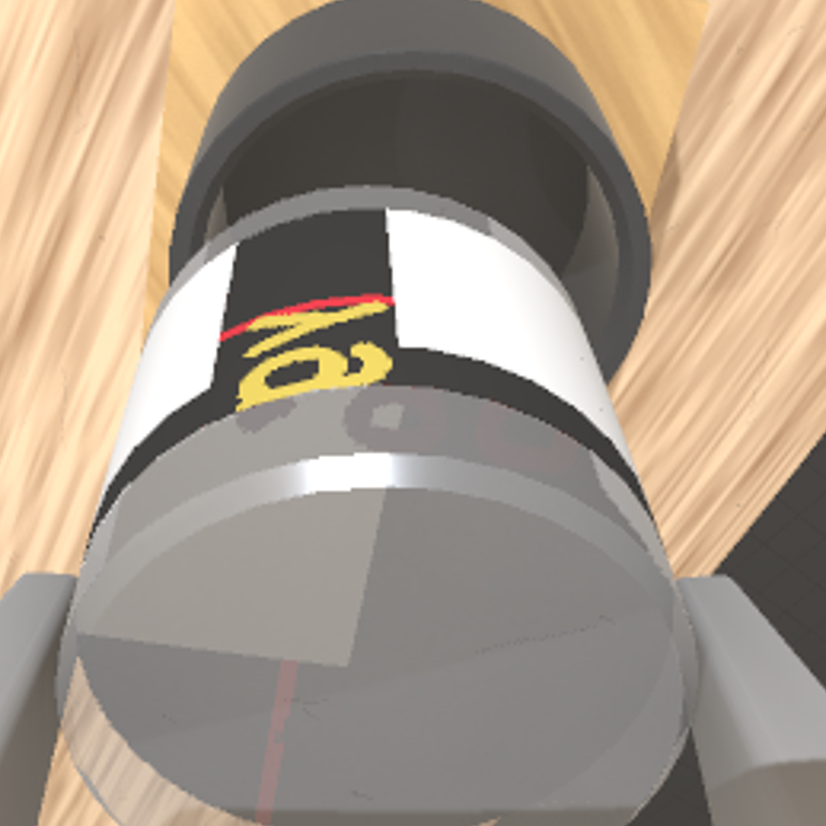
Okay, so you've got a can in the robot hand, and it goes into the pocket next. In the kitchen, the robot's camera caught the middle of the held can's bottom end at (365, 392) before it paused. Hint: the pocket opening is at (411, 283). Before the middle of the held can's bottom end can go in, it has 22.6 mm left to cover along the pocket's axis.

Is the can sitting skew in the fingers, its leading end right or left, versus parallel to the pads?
left
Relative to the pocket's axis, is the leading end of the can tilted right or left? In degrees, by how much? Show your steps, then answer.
Leading end at (365, 392)
50 mm back along its center line: (374, 619)
If it were straight, that would be at (363, 637)
The difference has a component of 11.5 px right
At about 9.07 px/mm, that's 11.5 / 9.07 = 1.3 mm
Its back end leans asin(1.3 / 50) = 1° that way, so its leading end points left
=> left, 1°
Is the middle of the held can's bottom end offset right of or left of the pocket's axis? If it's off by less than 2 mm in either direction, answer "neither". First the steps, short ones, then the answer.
Leading end at (365, 392), pocket at (411, 283)
Gap along the axis ≈ 22.6 mm
Pushed straight in, it lands at (366, 315)
Its miss has a component of 45.8 px left
Scale that way ≈ 6.35 px/mm
Offset = 45.8 / 6.35 = 7.2 mm
=> left
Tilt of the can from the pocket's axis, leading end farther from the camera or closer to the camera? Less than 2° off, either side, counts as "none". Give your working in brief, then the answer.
Leading end at (365, 392)
50 mm back along its center line: (374, 619)
If it were straight, that would be at (363, 637)
The difference has a component of 17.1 px closer to the camera
At about 6.53 px/mm, that's 17.1 / 6.53 = 2.6 mm
Its back end leans asin(2.6 / 50) = 3° that way, so its leading end points farther from the camera
=> farther
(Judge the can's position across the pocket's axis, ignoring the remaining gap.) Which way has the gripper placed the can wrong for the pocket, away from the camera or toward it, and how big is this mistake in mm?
Away from the camera, 5.6 mm.
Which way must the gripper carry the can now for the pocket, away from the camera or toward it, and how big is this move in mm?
Toward the camera, 5.6 mm.
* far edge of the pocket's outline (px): (413, 454)
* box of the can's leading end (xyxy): [156, 195, 573, 560]
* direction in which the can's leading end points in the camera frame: [-0.03, -0.51, 0.86]
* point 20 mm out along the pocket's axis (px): (415, 348)
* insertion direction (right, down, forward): [0.00, -0.55, 0.83]
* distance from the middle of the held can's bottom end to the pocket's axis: 9.1 mm
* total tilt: 3°
